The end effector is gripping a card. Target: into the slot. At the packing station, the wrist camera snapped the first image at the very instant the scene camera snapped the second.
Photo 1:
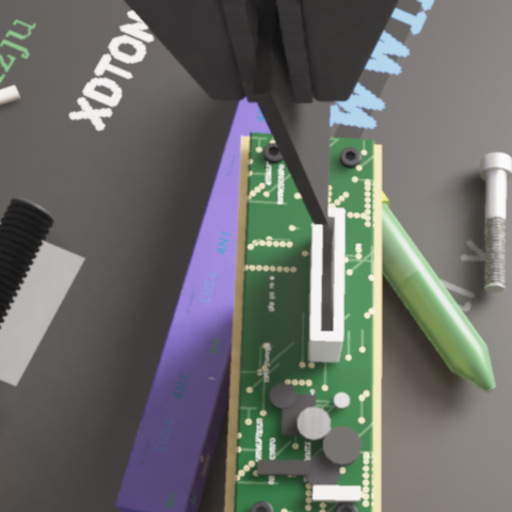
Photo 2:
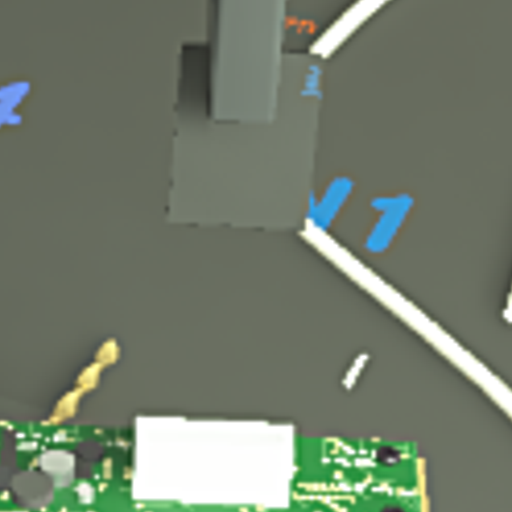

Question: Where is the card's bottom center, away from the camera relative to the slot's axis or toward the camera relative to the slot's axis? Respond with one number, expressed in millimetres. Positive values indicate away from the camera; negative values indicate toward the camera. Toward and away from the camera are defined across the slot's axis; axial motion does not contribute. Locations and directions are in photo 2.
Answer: +3.0

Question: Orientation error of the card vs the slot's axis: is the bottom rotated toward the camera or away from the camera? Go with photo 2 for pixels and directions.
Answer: Toward

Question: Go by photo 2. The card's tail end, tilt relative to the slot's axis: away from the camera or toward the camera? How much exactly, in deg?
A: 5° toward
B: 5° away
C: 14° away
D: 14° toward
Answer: C
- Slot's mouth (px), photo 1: (328, 272)
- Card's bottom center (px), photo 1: (323, 152)
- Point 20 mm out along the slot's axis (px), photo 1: (333, 228)
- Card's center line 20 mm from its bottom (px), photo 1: (291, 69)
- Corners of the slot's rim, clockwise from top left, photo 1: (322, 215), (335, 216), (333, 331), (320, 331)
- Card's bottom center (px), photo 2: (236, 225)
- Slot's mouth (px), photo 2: (215, 432)
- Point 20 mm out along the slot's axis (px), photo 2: (223, 346)
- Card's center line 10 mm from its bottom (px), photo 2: (241, 170)
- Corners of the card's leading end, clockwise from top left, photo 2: (167, 218), (306, 227), (306, 231), (167, 223)
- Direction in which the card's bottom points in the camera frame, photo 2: [-0.07, 0.90, 0.44]
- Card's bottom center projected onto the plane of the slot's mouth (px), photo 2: (217, 422)
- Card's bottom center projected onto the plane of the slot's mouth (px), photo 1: (313, 270)
